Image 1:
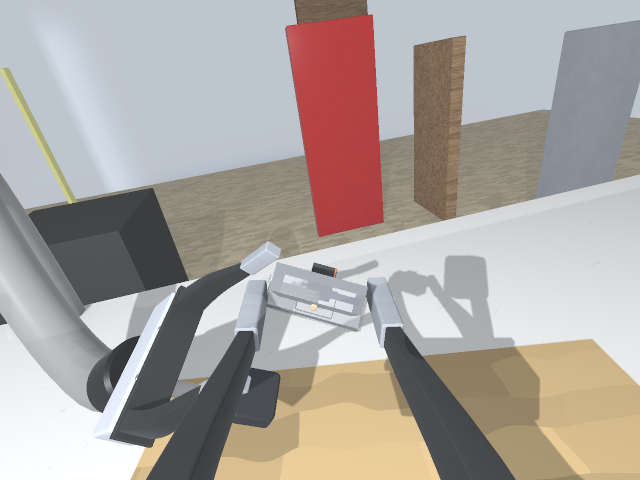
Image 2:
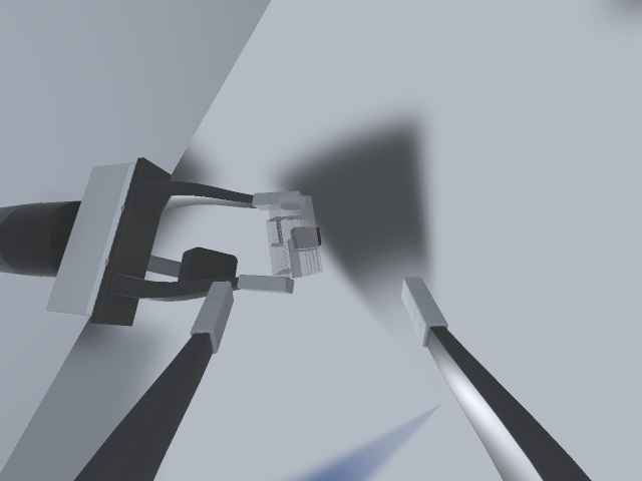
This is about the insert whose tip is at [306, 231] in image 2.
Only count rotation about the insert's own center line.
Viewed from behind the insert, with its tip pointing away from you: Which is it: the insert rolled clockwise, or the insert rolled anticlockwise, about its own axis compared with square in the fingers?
clockwise
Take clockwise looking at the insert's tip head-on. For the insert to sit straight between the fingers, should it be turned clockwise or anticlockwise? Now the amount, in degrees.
17° clockwise
